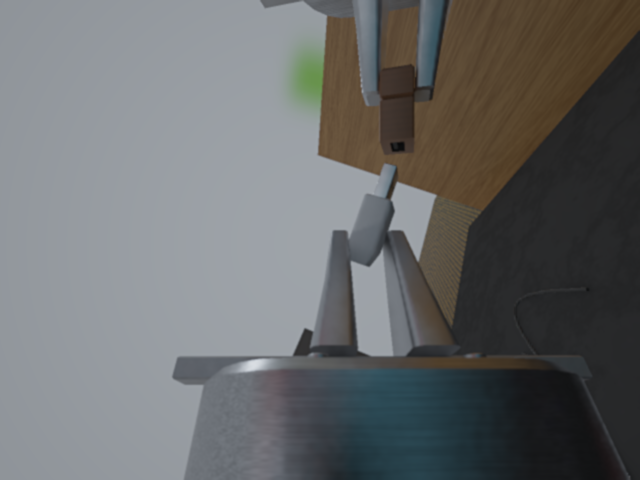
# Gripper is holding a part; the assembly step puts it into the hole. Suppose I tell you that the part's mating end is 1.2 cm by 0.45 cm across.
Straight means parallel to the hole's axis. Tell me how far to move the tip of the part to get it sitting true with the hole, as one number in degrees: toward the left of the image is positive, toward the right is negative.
18°

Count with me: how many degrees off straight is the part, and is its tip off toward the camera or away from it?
7 degrees, away from the camera.

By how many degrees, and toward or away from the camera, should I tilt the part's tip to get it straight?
7 degrees, toward the camera.

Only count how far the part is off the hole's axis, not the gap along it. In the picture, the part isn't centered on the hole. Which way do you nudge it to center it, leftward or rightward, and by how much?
Rightward, 2.0 mm

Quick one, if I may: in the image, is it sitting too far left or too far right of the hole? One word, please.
left
